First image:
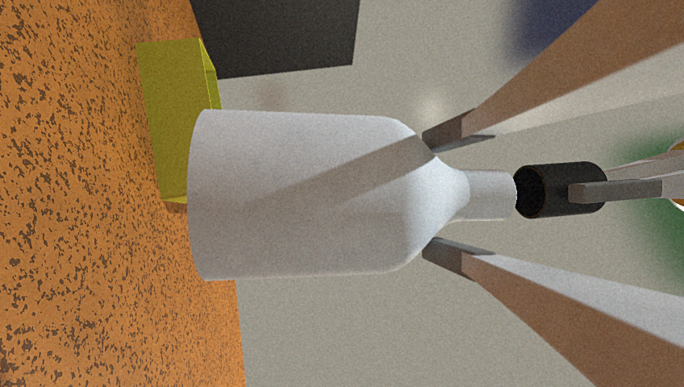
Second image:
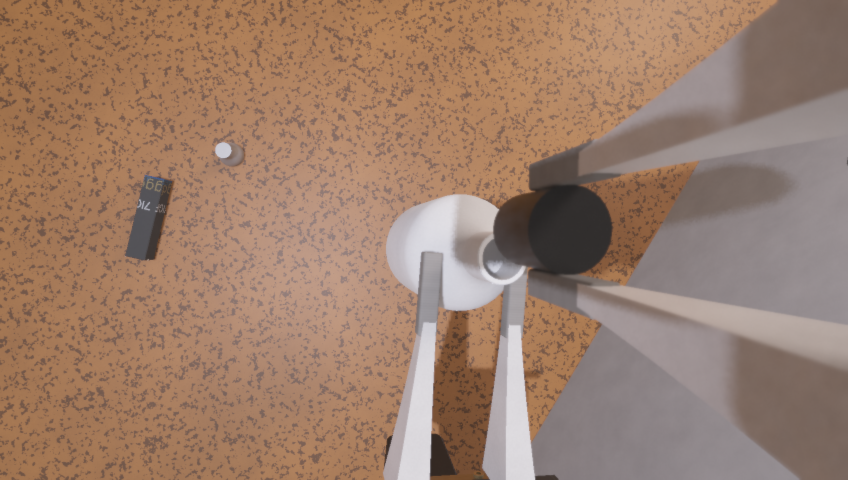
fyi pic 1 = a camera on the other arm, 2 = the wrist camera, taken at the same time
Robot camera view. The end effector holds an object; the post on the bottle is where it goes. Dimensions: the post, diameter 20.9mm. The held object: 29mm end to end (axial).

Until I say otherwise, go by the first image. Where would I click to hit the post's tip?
[500, 195]
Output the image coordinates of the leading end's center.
[527, 192]
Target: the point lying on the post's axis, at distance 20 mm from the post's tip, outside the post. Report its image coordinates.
[543, 195]
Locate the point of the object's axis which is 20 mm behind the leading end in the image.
[566, 189]
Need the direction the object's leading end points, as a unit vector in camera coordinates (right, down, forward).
[-0.99, 0.07, -0.15]
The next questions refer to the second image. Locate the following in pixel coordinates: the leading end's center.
[527, 229]
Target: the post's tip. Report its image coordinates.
[503, 258]
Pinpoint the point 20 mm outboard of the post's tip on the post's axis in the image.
[527, 261]
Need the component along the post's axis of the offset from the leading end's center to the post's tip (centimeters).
2.06 cm
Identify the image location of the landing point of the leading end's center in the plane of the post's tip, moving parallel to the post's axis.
[502, 230]
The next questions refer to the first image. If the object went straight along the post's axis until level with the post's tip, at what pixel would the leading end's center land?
[485, 192]
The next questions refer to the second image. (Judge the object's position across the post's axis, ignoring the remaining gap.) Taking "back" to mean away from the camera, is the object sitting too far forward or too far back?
too far forward
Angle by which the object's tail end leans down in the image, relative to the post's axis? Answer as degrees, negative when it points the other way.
1
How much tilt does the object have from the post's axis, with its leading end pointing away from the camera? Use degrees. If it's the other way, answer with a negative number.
4
